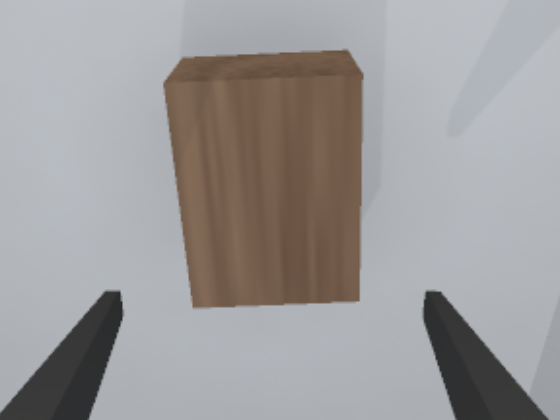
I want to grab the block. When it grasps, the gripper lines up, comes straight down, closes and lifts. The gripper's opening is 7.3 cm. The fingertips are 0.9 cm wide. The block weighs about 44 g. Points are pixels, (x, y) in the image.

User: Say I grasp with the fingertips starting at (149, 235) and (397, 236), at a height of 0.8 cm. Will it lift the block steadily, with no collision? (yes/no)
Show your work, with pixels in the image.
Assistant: Way in: clear.
The fingers overlap it by 1.7 cm from their tips.
Width at the pads: 4.5 cm
Once gripped, the pads press on it head-on.
Weight: about 44 g
Center of mass: (270, 178), 2.1 cm horizontally from the middle of where it's gripped
The pads can hold that.
Answer: yes
